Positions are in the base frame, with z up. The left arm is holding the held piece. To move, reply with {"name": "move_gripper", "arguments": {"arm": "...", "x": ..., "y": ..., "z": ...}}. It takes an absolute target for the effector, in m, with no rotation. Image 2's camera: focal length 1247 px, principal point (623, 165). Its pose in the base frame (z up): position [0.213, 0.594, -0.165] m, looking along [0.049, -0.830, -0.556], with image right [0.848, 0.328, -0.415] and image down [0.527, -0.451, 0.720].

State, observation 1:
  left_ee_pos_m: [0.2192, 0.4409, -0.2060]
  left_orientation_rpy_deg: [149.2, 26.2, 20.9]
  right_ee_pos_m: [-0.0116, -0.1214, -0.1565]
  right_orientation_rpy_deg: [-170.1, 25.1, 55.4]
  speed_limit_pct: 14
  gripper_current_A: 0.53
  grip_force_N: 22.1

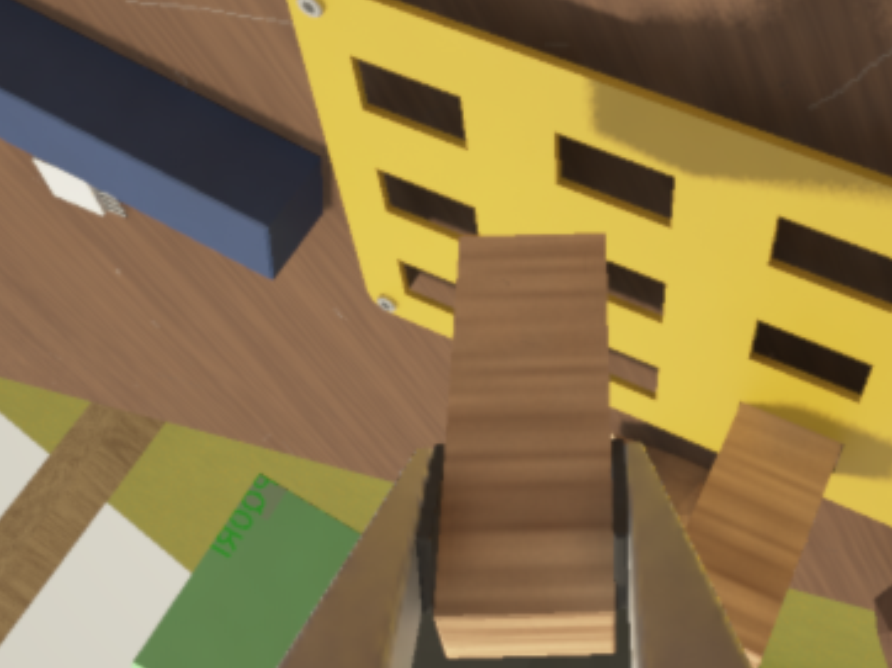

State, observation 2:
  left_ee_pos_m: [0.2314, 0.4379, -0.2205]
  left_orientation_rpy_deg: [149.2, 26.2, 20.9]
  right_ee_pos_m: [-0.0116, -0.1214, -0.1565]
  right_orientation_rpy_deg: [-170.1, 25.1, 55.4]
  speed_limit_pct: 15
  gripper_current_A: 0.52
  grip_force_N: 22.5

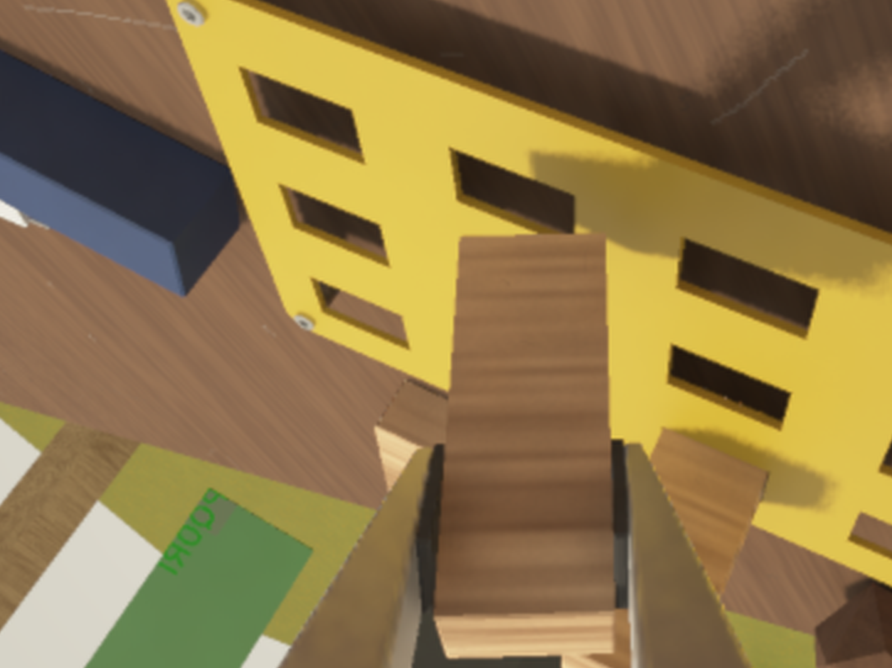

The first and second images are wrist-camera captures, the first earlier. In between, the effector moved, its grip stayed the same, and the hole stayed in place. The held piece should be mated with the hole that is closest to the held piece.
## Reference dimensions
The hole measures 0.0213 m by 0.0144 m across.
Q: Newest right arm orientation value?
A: [-170.1, 25.1, 55.4]
